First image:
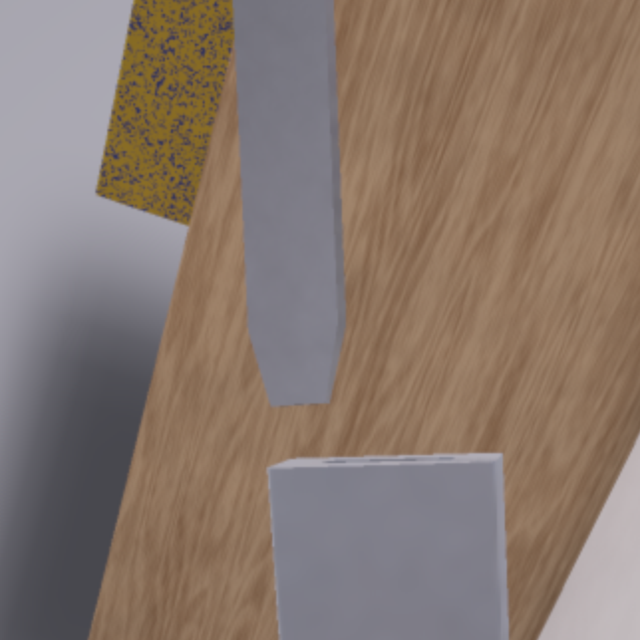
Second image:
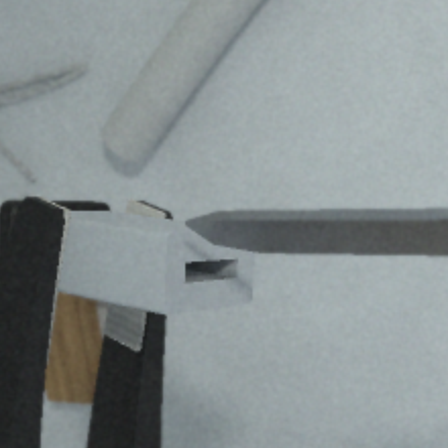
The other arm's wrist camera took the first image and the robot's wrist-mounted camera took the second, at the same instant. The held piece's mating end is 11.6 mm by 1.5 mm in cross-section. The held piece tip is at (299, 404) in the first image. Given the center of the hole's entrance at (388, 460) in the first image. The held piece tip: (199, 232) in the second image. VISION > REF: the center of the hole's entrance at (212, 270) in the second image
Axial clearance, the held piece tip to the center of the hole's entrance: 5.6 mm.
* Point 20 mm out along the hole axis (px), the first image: (378, 256)
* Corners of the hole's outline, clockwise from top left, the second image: (185, 262), (237, 258), (236, 277), (184, 283)
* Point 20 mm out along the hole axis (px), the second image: (313, 286)
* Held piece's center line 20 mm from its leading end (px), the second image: (310, 232)
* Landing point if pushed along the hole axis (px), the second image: (172, 228)
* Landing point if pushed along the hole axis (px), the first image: (303, 457)
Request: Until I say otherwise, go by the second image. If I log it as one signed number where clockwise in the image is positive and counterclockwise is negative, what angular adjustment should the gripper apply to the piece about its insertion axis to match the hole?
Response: -25°
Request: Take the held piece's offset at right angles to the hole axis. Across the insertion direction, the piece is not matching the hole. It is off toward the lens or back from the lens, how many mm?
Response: Toward the lens, 10.9 mm.
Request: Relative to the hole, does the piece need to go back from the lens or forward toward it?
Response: Back from the lens, 10.9 mm.
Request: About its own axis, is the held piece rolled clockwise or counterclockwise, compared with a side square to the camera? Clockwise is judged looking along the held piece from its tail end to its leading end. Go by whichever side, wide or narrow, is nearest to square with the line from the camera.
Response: Clockwise
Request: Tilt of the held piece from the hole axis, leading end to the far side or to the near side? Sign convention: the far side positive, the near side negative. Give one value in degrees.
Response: 1
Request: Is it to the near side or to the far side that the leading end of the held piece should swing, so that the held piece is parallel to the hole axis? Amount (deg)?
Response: 1° to the near side
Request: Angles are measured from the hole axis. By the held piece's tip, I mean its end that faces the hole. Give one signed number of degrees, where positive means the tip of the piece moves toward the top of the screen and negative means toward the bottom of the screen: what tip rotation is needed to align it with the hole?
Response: 6
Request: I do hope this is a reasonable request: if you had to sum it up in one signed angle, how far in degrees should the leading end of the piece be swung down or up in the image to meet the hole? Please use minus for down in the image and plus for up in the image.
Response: +6°
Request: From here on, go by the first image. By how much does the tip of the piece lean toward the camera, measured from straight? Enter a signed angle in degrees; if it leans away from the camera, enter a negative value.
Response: 6°
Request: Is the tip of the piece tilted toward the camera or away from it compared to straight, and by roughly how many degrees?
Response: Toward the camera, 6°
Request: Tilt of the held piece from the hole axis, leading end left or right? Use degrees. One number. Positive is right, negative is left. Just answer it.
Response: -1
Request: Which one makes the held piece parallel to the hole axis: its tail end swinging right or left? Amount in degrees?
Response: 1° left
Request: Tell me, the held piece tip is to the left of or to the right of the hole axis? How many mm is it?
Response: 8.8 mm left
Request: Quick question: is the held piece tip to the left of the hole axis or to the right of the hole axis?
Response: Left
